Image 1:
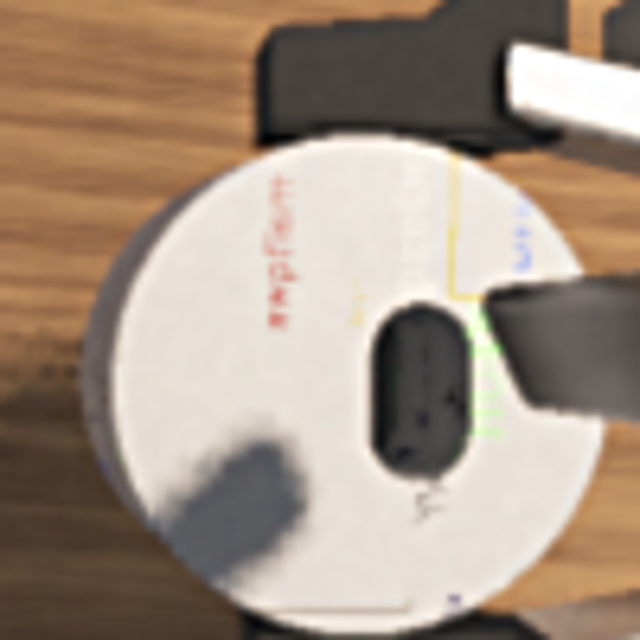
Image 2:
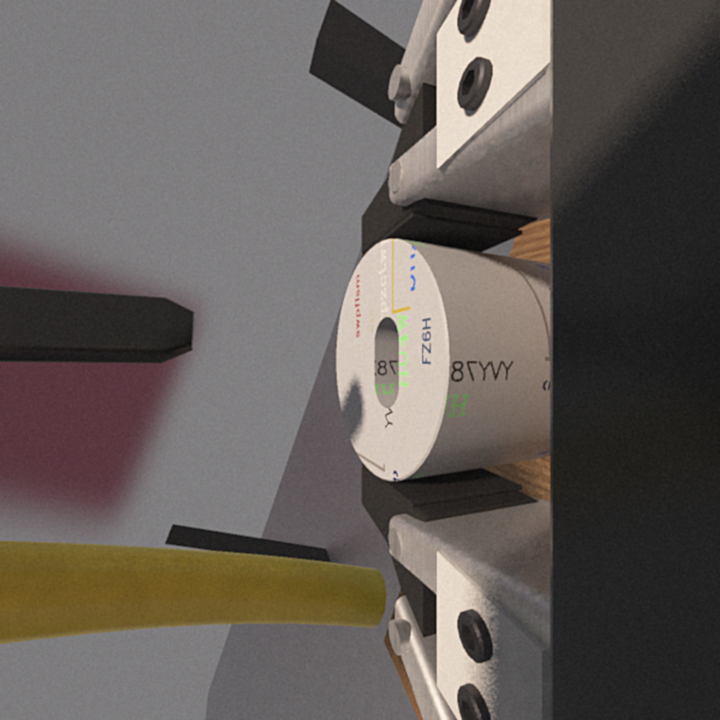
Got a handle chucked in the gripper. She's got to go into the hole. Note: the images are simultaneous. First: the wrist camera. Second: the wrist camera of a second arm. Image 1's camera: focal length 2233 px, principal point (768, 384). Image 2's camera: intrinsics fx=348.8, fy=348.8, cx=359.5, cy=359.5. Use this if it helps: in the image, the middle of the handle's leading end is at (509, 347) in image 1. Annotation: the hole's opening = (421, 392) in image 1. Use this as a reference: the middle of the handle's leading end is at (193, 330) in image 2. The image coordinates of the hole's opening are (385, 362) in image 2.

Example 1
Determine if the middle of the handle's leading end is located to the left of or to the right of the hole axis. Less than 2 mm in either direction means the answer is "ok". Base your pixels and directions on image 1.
ok
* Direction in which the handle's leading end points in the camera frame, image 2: [0.93, 0.01, 0.37]
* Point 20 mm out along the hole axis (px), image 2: (280, 362)
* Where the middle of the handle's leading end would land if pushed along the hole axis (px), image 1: (421, 340)

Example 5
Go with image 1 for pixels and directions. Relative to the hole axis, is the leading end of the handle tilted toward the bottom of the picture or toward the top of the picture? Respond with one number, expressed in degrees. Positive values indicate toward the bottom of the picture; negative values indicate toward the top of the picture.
0.9

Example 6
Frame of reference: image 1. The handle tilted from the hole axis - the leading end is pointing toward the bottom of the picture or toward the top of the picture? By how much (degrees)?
Down, 0.9 deg

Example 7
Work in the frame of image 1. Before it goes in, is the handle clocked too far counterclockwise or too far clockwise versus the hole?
counterclockwise

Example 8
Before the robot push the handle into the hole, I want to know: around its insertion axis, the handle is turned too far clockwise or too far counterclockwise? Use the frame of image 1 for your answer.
Too far counterclockwise
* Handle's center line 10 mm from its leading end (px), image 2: (116, 327)
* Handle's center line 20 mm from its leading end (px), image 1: (570, 349)
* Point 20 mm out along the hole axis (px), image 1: (470, 401)
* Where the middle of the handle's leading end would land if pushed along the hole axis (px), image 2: (385, 336)
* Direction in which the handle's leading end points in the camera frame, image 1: [-0.33, -0.02, 0.94]

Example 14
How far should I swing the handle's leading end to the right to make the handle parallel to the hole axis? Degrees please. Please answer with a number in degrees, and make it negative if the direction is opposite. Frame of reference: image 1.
-1.8

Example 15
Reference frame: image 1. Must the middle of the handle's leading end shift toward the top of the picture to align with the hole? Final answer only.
No
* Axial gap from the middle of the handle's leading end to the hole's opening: 33.3 mm
